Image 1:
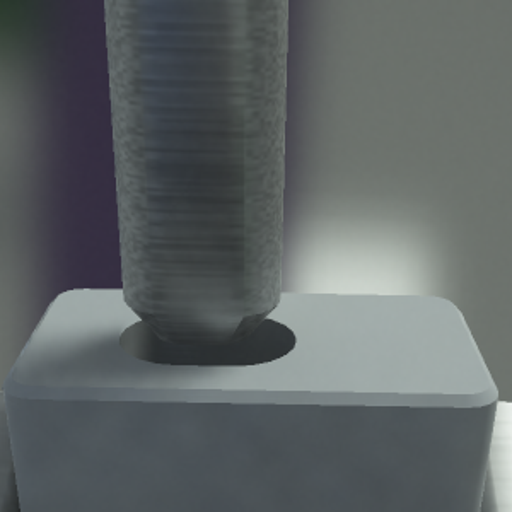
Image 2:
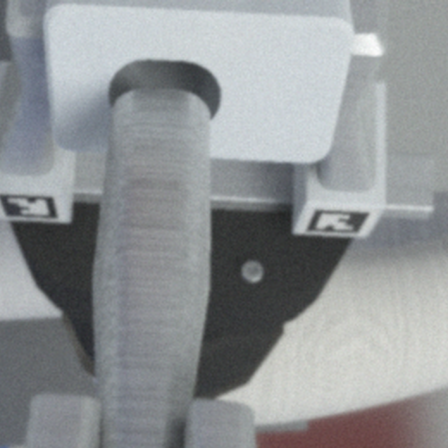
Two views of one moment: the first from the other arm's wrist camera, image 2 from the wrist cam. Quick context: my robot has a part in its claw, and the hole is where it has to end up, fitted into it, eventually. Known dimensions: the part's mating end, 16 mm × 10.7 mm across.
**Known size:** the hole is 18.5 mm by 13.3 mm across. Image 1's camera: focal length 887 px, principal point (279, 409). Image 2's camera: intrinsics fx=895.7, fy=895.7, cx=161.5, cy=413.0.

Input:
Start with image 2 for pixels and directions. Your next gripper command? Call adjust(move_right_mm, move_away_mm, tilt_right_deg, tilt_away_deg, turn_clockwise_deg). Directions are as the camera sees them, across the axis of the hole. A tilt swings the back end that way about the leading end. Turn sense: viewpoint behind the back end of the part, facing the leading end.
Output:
adjust(0.5, -0.8, 0, 0, 0)
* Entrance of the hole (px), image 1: (208, 338)
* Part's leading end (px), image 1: (203, 332)
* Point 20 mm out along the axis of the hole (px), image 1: (204, 143)
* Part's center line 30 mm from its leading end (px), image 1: (196, 17)
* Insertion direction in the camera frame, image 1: [-0.02, 0.88, 0.48]
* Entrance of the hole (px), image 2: (164, 96)
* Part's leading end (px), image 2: (161, 104)
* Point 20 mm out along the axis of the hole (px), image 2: (160, 176)
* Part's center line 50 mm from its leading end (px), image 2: (147, 337)
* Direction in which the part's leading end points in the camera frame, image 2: [0.04, -0.81, 0.59]
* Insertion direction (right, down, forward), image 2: [0.04, -0.81, 0.59]
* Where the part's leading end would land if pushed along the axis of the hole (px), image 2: (161, 100)
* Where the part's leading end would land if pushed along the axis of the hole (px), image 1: (203, 341)
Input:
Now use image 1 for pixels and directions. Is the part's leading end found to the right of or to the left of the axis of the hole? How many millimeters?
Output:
Left, 1 mm
